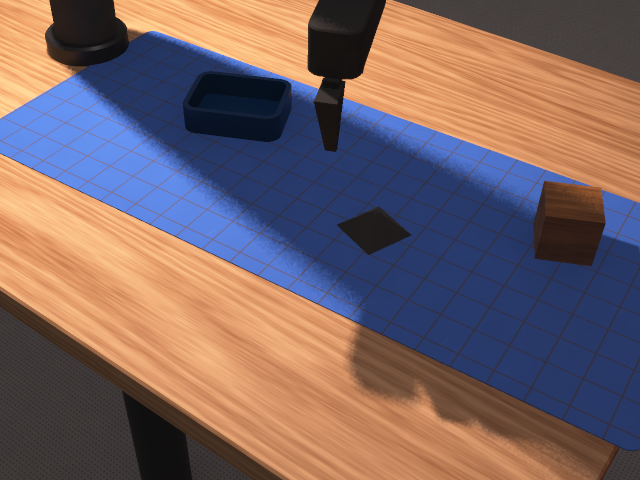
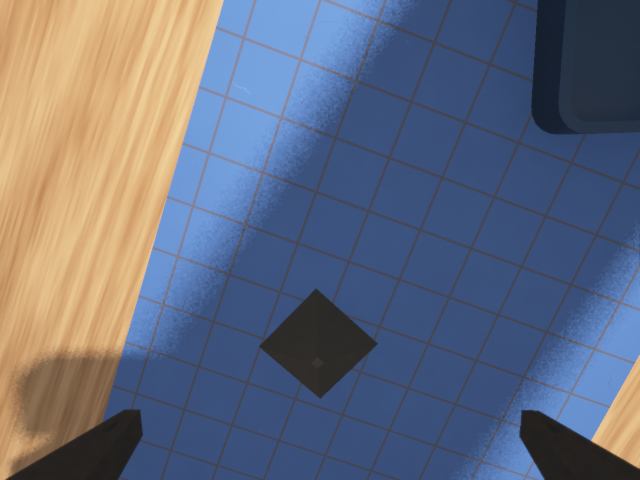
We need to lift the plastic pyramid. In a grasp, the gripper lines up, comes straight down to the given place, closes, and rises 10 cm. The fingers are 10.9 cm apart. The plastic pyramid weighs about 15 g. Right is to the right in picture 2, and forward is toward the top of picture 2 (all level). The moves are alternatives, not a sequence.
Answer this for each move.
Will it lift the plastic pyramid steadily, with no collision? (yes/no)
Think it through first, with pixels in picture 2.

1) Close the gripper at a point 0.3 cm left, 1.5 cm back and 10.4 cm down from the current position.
Open fingertips: (219, 326) and (428, 326)
Their height above the table: 1.1 cm
Way in: clear.
The fingers overlap it by 0.4 cm from their tips.
They meet a corner or a slope.
That's too steep for friction to hold.
Answer: no

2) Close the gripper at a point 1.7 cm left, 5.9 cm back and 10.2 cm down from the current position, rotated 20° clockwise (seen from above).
Open fingertips: (199, 372) and (391, 434)
Their height above the table: 1.3 cm
Way in: clear.
Between the pads: nothing. They close 0.9 cm short of it.
Answer: no
